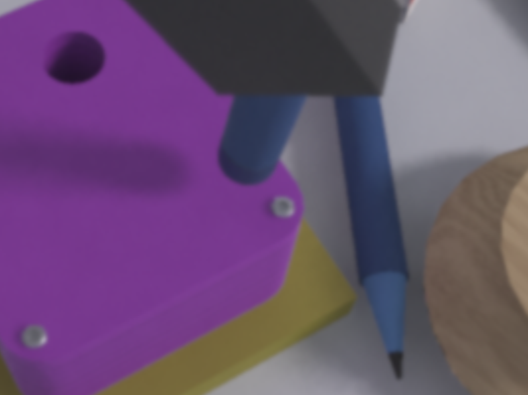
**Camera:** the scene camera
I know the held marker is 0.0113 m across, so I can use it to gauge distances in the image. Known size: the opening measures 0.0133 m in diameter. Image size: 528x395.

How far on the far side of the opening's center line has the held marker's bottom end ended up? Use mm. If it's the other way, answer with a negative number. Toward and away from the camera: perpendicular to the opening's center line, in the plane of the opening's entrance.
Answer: -29.2

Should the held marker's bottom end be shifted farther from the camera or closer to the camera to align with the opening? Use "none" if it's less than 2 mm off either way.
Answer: Farther

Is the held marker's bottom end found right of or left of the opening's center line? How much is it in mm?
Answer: 33.9 mm right

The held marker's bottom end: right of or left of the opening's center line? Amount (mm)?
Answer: 33.9 mm right

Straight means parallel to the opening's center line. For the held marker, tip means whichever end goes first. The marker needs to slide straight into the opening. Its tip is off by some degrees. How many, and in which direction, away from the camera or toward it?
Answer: 7 degrees, away from the camera.

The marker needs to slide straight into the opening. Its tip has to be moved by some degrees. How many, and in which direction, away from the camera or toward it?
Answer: 7 degrees, toward the camera.

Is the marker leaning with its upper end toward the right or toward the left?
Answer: Its upper end is leaning toward the right.

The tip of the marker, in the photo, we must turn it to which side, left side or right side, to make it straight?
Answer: right

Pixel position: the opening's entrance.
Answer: (73, 57)

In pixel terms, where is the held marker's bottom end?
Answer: (246, 159)

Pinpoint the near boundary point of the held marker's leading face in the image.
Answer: (247, 182)

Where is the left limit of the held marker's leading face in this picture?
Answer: (221, 158)

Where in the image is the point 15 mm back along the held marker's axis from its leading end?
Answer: (258, 127)

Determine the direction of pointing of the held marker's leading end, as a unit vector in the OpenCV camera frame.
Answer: [-0.07, 0.39, 0.92]

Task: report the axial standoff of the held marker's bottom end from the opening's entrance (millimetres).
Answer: 10.1

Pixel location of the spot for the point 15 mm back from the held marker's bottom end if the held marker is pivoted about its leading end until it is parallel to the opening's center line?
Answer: (253, 118)

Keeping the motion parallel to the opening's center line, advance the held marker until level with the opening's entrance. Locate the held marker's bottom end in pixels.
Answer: (242, 183)
